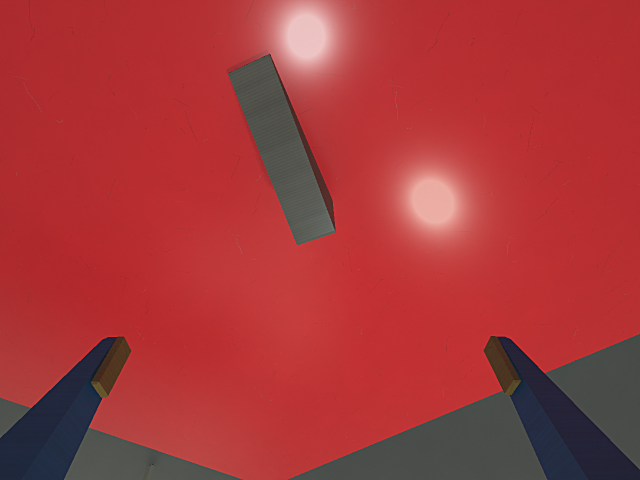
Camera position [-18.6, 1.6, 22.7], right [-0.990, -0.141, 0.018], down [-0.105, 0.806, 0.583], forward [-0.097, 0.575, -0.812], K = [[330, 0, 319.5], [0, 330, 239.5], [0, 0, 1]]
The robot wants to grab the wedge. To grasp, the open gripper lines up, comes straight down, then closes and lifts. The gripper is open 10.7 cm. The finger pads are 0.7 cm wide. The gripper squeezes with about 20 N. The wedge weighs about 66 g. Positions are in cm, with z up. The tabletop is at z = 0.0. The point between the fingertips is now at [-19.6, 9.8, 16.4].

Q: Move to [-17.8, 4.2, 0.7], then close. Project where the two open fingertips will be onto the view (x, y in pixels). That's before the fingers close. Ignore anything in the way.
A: [200, 54] and [383, 58]

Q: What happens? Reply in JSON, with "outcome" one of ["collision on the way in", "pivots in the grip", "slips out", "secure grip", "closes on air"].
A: {"outcome": "closes on air"}

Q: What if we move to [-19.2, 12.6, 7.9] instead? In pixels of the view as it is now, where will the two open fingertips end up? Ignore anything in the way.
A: [199, 245] and [392, 247]
